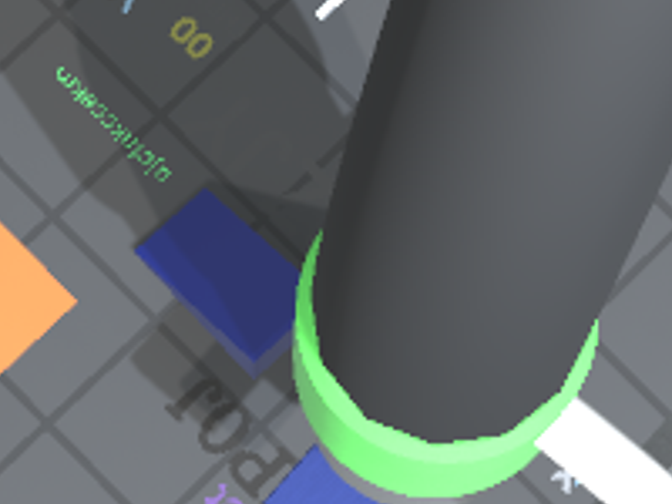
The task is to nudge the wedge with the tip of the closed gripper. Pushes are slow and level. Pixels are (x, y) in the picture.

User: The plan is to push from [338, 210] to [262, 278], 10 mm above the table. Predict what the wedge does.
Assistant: It slides along with almost no turn.
